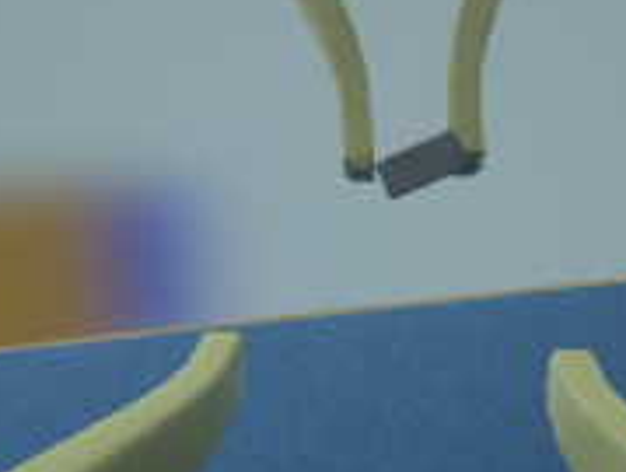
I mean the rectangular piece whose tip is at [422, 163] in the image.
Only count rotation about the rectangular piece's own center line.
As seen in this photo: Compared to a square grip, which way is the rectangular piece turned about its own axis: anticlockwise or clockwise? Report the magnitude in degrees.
Anticlockwise, 20 deg

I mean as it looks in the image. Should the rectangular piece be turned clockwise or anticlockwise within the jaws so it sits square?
Clockwise

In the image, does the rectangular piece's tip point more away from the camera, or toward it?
Toward
